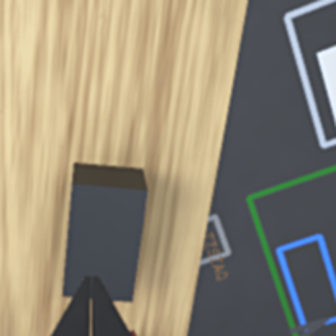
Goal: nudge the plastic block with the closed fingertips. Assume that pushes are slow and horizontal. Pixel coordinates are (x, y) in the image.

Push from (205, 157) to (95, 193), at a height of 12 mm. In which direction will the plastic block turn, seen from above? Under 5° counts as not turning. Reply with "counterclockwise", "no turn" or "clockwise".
counterclockwise
